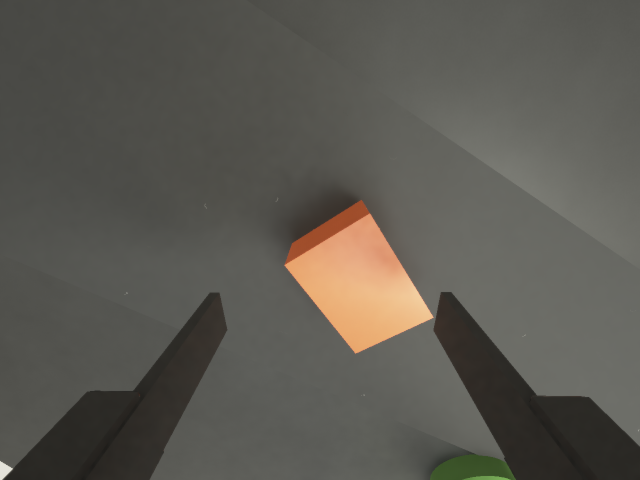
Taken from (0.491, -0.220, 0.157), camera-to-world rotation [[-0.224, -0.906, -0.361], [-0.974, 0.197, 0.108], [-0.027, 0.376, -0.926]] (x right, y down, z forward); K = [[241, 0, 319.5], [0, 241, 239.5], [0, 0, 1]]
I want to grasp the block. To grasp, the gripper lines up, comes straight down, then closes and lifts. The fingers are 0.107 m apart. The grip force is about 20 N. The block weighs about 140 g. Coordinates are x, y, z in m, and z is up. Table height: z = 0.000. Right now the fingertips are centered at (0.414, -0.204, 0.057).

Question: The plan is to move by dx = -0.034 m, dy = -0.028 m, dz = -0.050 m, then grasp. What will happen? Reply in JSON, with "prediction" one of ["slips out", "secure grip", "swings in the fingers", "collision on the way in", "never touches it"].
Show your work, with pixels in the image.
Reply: Open fingertips: (302, 297) and (449, 297)
Their height above the table: 0.008 m
Way in: clear.
The fingers overlap it by 0.025 m from their tips.
Width at the pads: 0.071 m
Once gripped, the pads press on it about 15° from head-on.
Weight: about 140 g
Center of mass: (358, 278), 0.024 m horizontally from the middle of where it's gripped
The pads can hold that.
Answer: {"prediction": "secure grip"}

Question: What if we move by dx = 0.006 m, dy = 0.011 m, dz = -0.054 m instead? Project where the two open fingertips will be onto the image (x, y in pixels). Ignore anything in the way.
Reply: (236, 258) and (386, 256)

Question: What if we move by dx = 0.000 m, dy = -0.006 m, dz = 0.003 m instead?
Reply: (232, 312) and (451, 312)

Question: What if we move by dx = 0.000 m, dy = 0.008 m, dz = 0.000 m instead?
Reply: (210, 312) and (419, 312)

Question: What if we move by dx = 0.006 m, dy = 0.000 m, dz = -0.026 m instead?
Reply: (237, 274) and (416, 273)

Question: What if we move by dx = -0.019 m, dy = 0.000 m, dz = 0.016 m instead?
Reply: (226, 363) and (452, 364)

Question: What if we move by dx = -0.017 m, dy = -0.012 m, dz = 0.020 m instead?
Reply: (246, 365) and (485, 366)

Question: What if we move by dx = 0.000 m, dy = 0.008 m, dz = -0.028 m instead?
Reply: (230, 283) and (403, 283)

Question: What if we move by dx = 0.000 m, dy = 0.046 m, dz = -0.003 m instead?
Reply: (147, 320) and (343, 320)
